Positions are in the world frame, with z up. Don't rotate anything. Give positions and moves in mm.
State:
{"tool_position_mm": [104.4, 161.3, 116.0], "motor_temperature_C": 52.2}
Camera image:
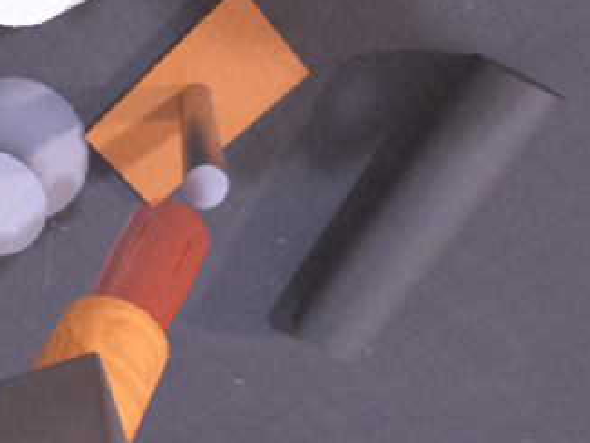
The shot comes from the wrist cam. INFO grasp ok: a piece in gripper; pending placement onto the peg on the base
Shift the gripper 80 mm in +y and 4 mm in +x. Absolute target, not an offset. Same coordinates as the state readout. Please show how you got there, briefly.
Now at [104.4, 161.3, 116.0]
Move by [4.0, 80.0, 0.0]
x: 104.4 + 4.0 = 108.4
y: 161.3 + 80.0 = 241.3
z: 116.0 + 0.0 = 116.0
Final answer: [108.4, 241.3, 116.0]

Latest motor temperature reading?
52.2 C
